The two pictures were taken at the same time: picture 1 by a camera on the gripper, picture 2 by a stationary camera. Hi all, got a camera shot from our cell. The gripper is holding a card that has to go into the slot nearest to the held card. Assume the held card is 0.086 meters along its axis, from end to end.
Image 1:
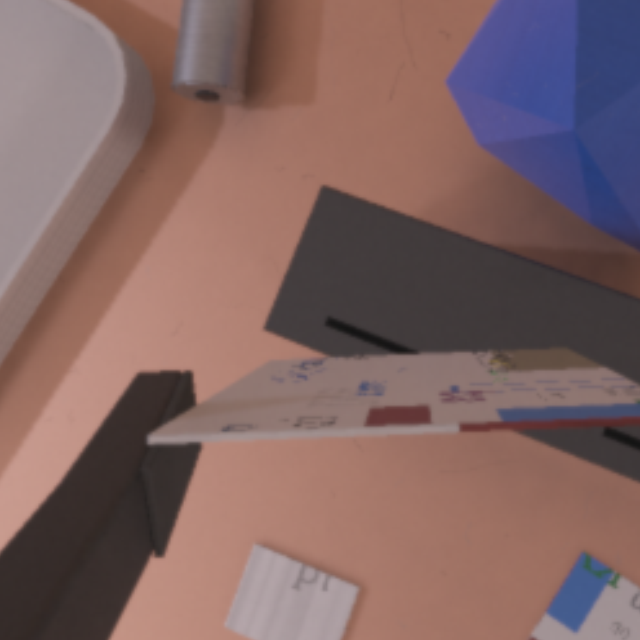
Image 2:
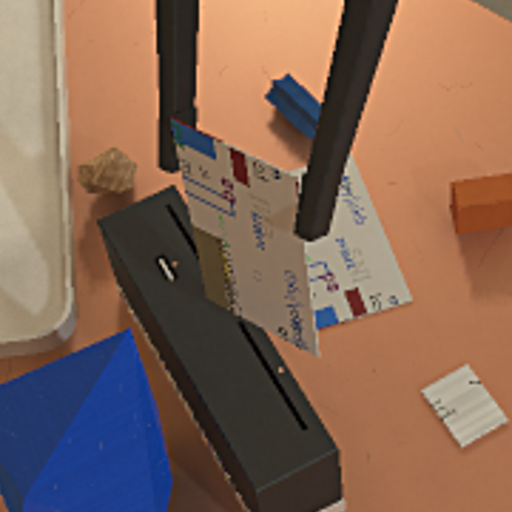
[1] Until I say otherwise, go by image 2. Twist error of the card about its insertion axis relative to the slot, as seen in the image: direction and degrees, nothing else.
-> counterclockwise 23.5°
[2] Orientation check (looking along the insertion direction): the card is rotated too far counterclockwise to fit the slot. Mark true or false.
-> True
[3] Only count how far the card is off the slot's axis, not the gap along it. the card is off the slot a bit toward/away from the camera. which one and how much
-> away, 1.8 mm
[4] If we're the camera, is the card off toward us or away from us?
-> away from us
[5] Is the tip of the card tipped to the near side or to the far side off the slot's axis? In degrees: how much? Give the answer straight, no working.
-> 14.2° to the near side
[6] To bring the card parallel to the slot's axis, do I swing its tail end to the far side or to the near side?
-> Near side
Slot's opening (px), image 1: (439, 365)
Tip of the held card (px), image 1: (418, 356)
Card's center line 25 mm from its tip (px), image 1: (419, 369)
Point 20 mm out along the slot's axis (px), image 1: (423, 358)
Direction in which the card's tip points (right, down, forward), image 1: [0.02, 0.00, 1.00]
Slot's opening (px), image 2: (271, 374)
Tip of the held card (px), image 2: (262, 327)
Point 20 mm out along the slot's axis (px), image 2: (267, 350)
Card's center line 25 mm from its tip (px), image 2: (254, 279)
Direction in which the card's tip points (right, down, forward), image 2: [0.04, 0.65, 0.76]
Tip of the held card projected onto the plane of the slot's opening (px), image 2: (269, 370)
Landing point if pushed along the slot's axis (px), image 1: (448, 369)
